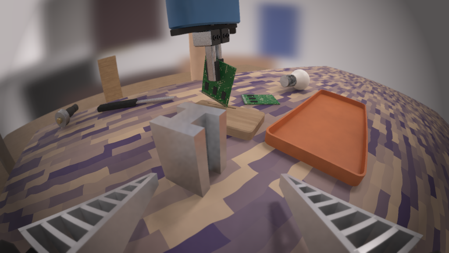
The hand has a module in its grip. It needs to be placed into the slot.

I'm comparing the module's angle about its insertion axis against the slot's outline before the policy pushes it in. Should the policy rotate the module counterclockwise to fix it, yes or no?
Yes.
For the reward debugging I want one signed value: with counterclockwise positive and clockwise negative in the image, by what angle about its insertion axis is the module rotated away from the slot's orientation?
-5°
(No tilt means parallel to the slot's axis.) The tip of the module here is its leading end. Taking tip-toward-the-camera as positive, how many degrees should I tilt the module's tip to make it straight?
19 degrees
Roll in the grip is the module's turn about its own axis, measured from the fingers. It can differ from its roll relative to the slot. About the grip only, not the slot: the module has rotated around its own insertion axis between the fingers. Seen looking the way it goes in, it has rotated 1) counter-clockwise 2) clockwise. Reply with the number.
2
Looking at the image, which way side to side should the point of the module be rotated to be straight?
Right
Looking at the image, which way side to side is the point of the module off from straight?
Left
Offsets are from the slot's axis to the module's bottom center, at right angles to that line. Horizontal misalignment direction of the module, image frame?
left
